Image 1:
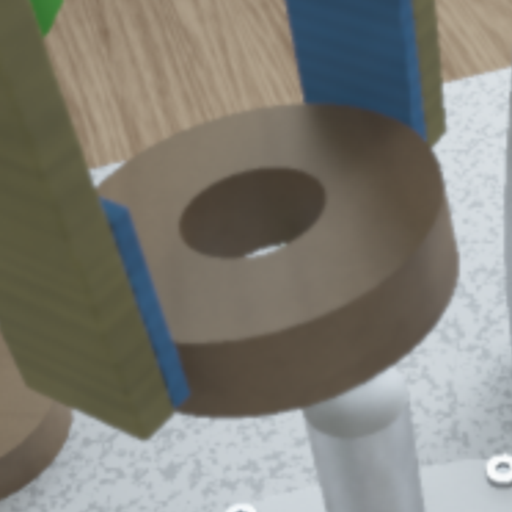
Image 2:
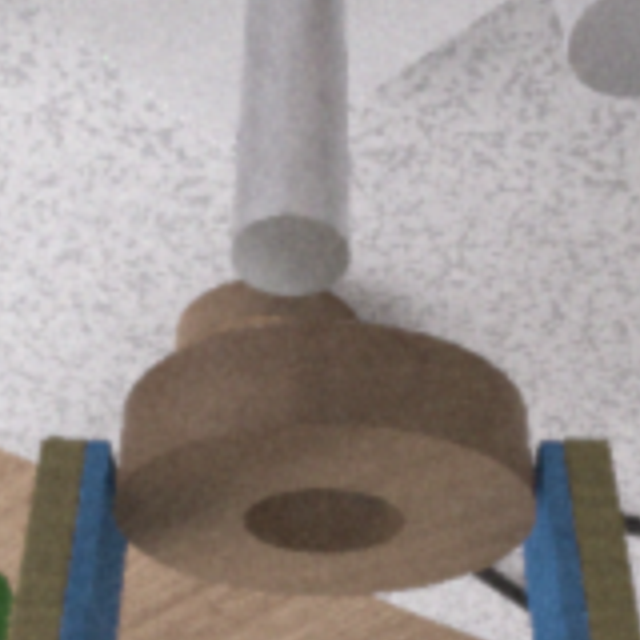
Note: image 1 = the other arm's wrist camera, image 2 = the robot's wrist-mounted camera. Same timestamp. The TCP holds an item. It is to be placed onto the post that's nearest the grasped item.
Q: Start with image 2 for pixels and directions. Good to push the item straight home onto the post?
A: No. Tilt the item's rear end 6.5° towards the camera, pivoting on its leading end. Move the item 3.7 mm left and 4.6 mm towards the camera. Then slide it straight on.
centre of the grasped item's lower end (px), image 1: [278, 288]
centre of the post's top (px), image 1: [354, 397]
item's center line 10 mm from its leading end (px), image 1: [253, 214]
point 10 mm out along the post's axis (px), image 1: [343, 338]
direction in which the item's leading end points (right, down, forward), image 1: [0.13, 0.70, 0.70]
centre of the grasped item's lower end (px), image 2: [324, 426]
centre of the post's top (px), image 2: [290, 256]
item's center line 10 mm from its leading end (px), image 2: [324, 518]
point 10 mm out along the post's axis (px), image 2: [288, 329]
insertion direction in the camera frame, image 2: [0.01, -0.78, 0.63]
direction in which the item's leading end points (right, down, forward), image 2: [0.02, -0.84, 0.54]
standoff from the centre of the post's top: 18.9 mm
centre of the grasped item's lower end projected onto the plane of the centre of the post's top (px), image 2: [324, 284]
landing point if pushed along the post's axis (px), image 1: [305, 403]
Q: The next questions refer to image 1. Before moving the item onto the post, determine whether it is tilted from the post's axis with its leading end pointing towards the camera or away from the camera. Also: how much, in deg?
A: towards, 4.7°
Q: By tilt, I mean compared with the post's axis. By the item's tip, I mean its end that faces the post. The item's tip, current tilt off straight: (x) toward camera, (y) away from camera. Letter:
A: x
